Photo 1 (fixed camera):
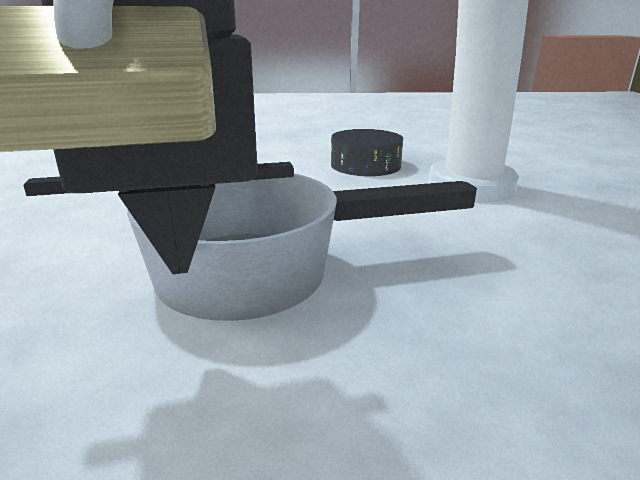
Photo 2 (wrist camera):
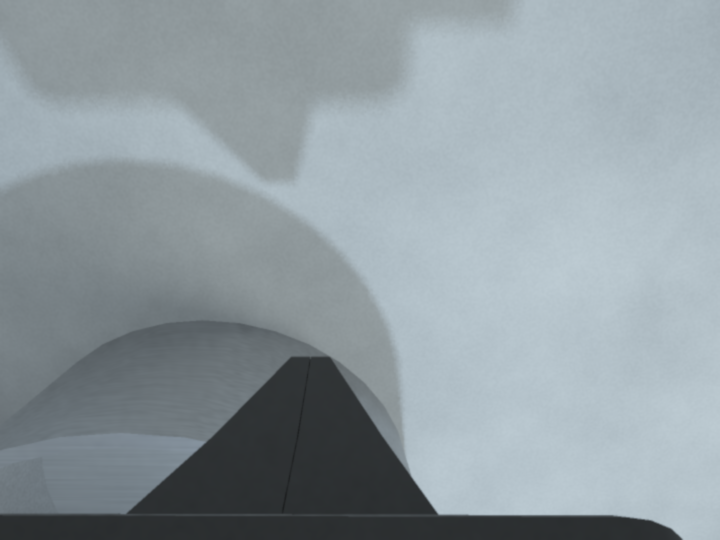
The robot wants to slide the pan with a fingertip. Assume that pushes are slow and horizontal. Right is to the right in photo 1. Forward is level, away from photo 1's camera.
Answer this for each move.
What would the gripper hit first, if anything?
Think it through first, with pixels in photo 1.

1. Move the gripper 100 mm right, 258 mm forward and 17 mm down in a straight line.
Path of the gripper's tip: (180, 269) to (346, 161)
Height above the table: 46 mm to 29 mm
After 7 mm, a finger hits the pan at (200, 242).
Answer: The pan
